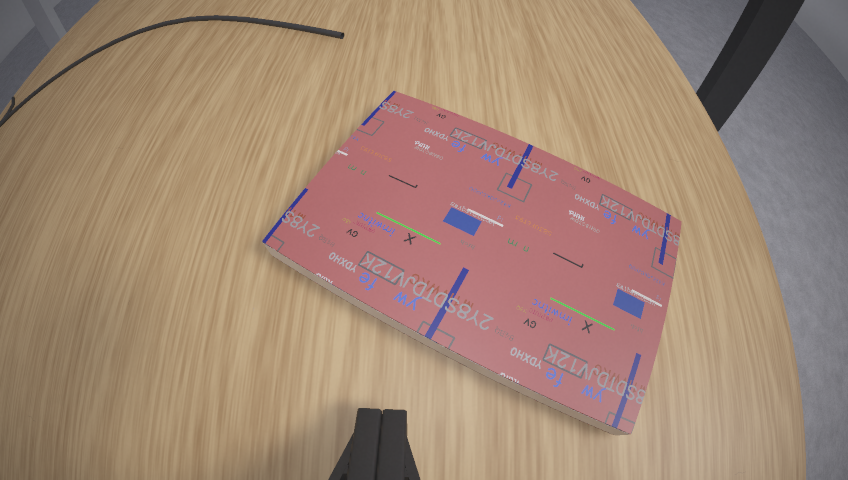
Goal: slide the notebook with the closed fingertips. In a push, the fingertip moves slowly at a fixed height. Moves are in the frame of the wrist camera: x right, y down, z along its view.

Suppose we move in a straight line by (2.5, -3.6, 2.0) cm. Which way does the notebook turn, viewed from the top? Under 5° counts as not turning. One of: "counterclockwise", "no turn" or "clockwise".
no turn
